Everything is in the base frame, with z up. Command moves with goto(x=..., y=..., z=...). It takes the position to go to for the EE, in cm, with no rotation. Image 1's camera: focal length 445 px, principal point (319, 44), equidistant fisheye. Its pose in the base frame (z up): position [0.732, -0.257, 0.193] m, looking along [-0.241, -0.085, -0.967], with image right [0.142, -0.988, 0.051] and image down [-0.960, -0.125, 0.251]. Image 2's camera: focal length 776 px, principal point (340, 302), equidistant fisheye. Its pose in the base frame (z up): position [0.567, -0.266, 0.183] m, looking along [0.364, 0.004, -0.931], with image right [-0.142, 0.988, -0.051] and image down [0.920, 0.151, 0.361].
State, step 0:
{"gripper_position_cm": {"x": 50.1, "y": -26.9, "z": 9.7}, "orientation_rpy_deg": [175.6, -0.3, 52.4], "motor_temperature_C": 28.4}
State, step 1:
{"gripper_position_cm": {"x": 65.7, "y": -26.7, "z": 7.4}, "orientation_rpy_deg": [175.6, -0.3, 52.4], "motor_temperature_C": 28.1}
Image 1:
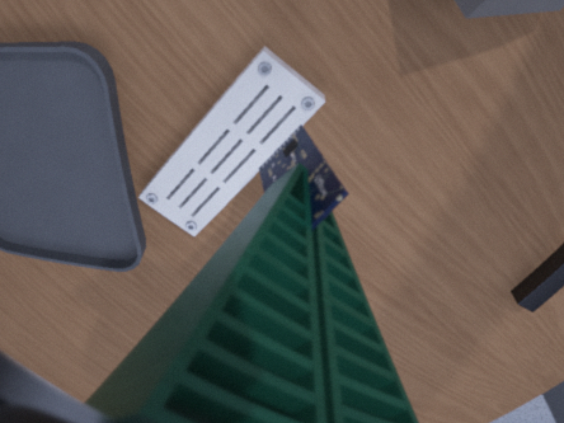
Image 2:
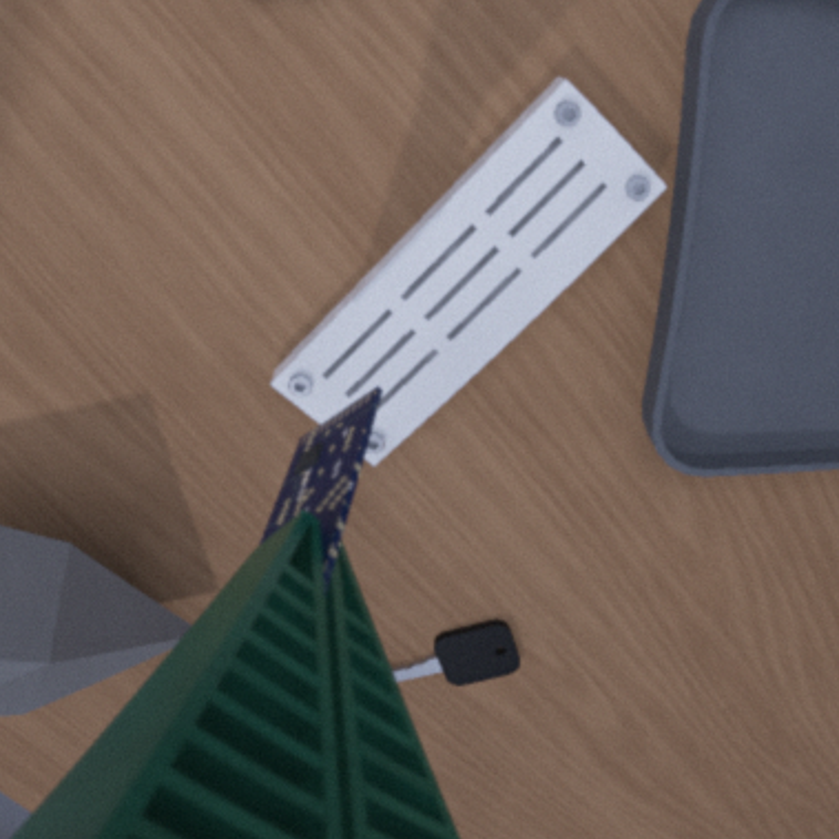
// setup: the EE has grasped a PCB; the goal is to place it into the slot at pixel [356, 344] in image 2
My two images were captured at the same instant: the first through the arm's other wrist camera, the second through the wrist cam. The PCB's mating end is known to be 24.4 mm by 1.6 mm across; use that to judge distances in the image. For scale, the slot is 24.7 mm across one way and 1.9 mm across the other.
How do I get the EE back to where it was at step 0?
goto(x=50.1, y=-26.9, z=9.7)
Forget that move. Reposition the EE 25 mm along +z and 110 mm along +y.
goto(x=65.7, y=-15.7, z=9.9)
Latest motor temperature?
28.1 C
